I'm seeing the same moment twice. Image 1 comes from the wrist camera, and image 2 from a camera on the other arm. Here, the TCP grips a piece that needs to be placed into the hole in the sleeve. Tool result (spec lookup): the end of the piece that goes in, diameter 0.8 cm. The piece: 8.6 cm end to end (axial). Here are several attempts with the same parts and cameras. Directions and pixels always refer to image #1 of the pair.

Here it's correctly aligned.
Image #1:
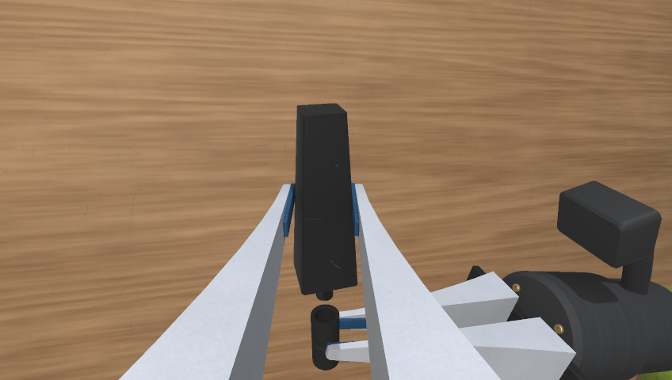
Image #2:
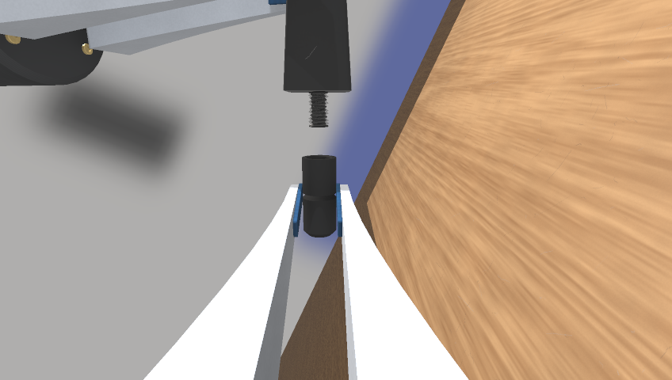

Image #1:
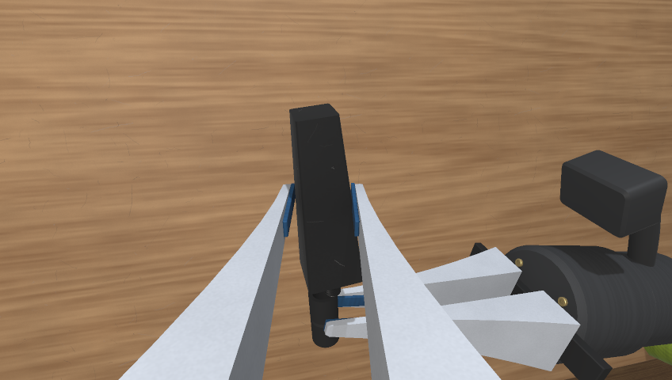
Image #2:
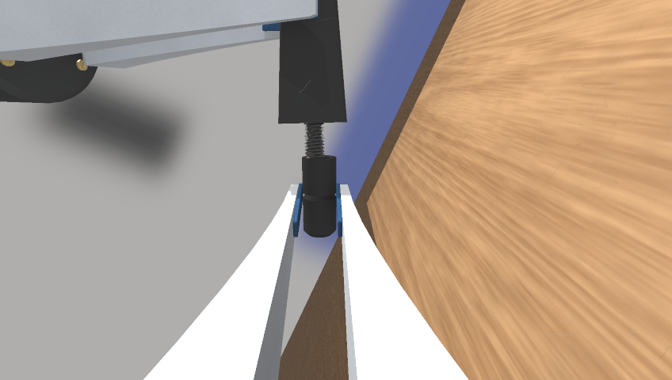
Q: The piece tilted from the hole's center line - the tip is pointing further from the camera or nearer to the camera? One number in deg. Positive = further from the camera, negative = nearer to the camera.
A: 1.7

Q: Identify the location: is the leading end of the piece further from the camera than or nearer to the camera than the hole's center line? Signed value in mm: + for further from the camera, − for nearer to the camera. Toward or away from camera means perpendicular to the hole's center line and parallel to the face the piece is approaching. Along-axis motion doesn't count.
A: -0.5

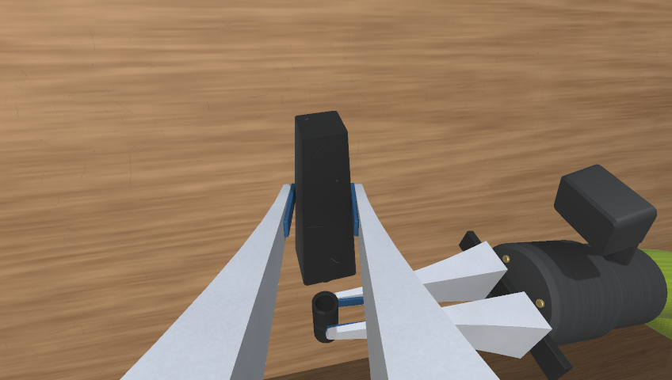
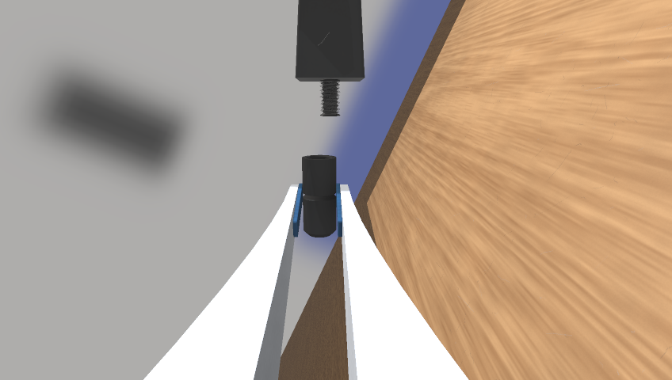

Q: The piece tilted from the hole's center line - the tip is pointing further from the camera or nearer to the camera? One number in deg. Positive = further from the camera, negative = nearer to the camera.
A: 0.0

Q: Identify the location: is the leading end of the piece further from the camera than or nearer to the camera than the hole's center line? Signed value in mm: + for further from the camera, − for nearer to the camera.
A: 4.7

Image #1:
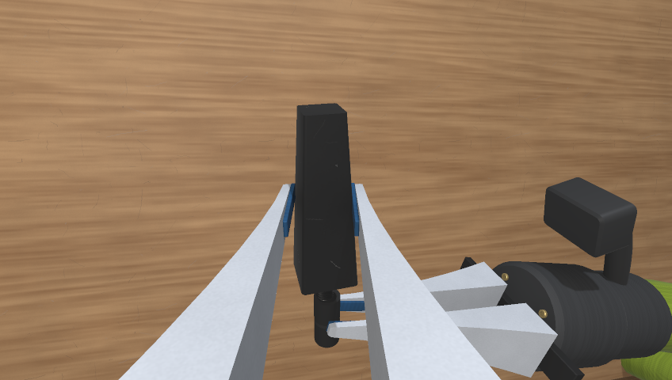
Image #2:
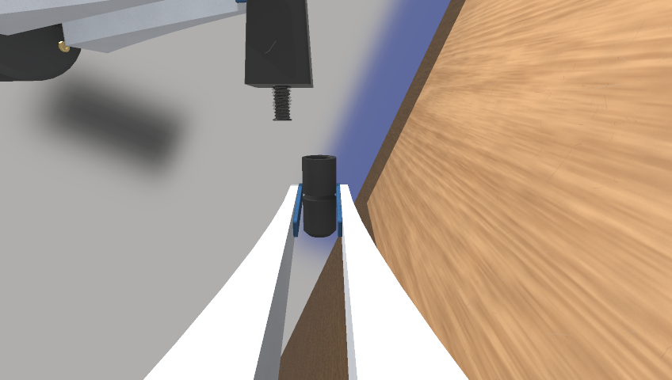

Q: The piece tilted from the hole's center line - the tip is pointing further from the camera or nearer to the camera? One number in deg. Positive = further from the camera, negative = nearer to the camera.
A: 0.0

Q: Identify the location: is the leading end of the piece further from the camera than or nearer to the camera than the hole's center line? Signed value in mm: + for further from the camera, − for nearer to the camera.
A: -15.3
